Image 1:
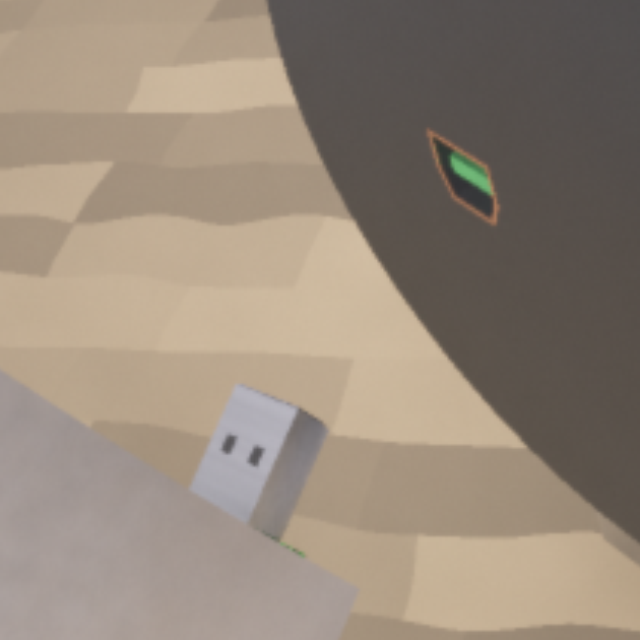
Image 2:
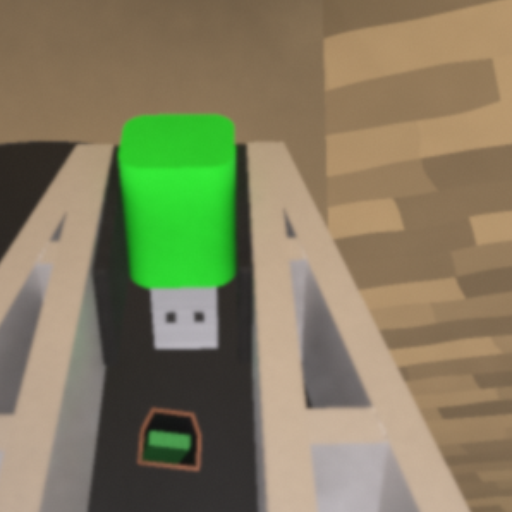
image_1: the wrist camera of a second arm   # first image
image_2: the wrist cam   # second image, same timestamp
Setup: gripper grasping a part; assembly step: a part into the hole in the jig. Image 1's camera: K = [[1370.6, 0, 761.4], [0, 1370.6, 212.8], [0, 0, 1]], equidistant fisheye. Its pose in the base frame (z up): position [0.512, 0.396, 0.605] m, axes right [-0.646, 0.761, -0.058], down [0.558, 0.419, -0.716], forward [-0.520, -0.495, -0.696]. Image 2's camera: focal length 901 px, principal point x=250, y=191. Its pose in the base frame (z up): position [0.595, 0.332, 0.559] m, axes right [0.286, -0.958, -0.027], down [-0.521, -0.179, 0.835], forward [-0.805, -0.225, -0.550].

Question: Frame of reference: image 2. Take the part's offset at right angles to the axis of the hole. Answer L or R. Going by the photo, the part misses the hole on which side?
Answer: L
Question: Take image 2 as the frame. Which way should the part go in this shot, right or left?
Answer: It should go right.
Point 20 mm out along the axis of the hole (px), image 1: x=312, y=295
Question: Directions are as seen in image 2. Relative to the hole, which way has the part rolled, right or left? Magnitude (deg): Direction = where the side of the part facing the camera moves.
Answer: 0 degrees
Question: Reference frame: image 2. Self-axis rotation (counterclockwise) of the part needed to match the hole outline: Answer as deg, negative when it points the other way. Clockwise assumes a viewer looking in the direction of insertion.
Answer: 0
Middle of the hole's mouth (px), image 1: x=465, y=179
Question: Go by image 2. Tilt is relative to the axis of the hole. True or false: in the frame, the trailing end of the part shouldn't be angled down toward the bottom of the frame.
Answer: False
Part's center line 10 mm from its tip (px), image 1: x=245, y=503
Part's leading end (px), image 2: x=187, y=330
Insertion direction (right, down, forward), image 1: [0.65, -0.56, 0.52]
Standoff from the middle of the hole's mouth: 28.3 mm
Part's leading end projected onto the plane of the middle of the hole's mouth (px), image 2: x=146, y=401
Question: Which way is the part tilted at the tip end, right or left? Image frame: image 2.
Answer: Right
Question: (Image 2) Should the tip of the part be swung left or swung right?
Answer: It should be swung left.
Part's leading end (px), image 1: x=288, y=406
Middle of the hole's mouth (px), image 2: x=170, y=438
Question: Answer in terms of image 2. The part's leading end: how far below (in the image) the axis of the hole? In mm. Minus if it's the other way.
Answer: -5.5
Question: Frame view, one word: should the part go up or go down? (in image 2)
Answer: down
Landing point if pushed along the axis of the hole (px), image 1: x=504, y=236
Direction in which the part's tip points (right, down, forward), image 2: [0.00, 0.82, 0.57]
